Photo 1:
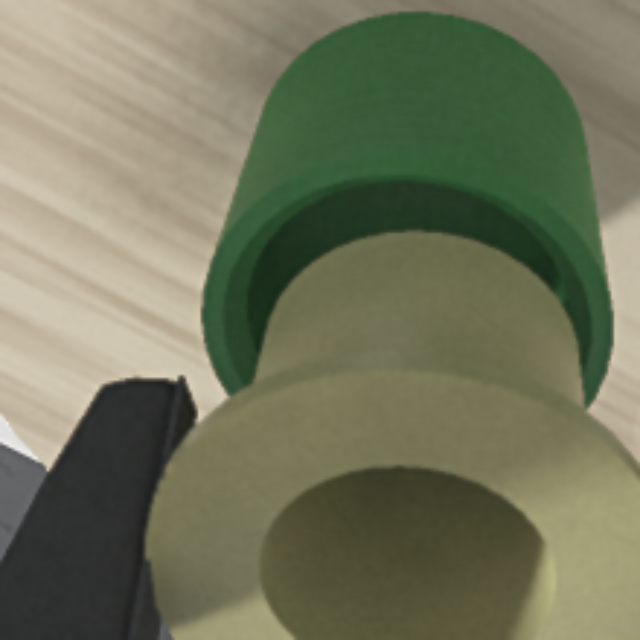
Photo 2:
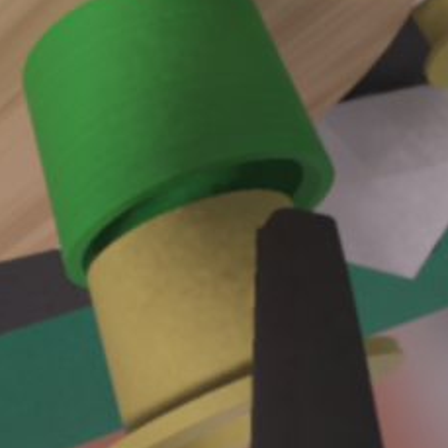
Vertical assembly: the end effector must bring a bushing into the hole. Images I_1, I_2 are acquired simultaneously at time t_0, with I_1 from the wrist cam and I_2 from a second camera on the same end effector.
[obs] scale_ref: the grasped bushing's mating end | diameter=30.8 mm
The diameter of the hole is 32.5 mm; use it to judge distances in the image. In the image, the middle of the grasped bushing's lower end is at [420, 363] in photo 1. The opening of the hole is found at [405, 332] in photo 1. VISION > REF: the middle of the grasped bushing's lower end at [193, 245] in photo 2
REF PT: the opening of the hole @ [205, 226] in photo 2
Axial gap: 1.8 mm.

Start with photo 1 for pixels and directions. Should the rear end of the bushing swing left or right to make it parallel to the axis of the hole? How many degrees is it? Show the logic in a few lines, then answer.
Leading end at [420, 363]
20 mm back along its center line: [409, 534]
If it were straight, that would be at [409, 534]
The difference has a component of 0.0 px left
At about 12.19 px/mm, that's 0.0 / 12.19 = 0.0 mm
Its rear end leans asin(0.0 / 20) = 0° that way
Answer: 0°
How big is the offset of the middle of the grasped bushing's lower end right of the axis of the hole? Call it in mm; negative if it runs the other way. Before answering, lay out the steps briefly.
Leading end at [420, 363], hole at [405, 332]
Gap along the axis ≈ 1.8 mm
Pushed straight in, it lands at [421, 350]
Its miss has a component of 17.0 px right
Scale that way ≈ 10.1 px/mm
Offset = 17.0 / 10.1 = 1.7 mm
Answer: 1.7
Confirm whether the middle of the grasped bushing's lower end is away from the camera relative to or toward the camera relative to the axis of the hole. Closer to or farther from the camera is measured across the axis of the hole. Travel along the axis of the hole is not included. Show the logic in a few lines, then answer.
Photo 1: leading end at [420, 363], hole at [405, 332]
Photo 2: leading end at [193, 245], hole at [205, 226]
Let g be the gap along the axis, d the offset away from photo 1's camera, and s the offset to the right in photo 1
s ≈ 1.7 mm
In photo 1 it looks 2.7 mm out along the axis: 0.65 g + 0.76 d - 0.01 s = 2.7
In photo 2 it looks 1.9 mm out along the axis: 0.94 g - 0.15 d + 0.3 s = 1.9
Solving: g = 1.8 mm, d = 2.0 mm
Answer: Away
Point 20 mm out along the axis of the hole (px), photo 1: [391, 495]
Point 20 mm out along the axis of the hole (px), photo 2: [256, 367]
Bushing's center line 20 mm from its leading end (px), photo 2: [242, 390]
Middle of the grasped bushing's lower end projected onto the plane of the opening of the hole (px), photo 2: [189, 233]
